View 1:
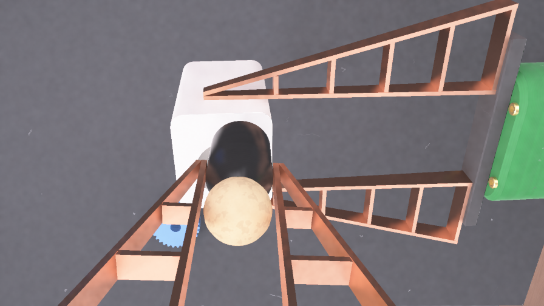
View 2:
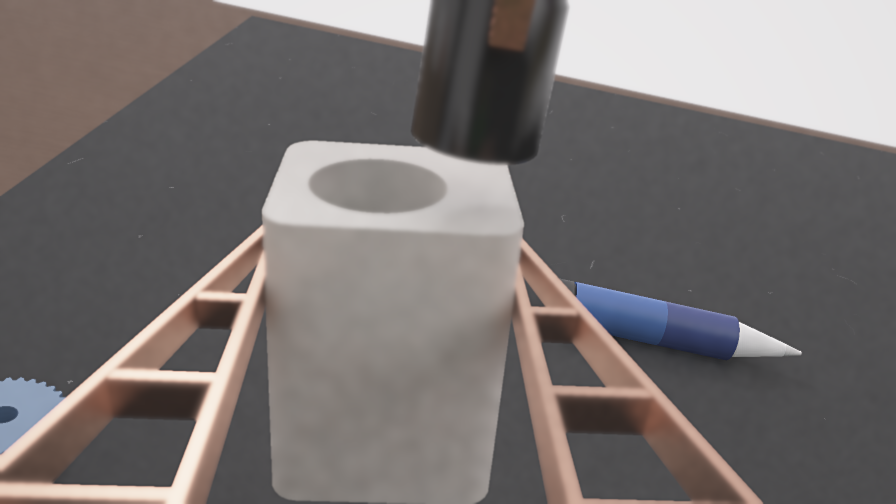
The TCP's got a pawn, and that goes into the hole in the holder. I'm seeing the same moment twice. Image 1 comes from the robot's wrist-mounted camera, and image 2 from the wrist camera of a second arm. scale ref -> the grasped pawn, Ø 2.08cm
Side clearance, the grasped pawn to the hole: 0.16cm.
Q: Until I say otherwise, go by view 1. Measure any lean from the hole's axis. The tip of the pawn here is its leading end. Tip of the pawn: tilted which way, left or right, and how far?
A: 2° to the right
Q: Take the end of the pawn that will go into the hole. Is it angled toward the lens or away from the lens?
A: Away from the lens
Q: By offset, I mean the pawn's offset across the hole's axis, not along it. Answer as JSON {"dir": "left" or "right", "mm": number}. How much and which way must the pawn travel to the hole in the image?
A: {"dir": "left", "mm": 5.1}
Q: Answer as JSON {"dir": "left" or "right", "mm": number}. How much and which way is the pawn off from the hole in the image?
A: {"dir": "right", "mm": 5.1}
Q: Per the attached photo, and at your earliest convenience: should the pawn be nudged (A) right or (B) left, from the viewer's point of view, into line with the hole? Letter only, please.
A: B
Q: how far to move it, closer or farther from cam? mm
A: farther, 15.4 mm
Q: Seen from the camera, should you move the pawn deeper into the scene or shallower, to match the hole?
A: Deeper
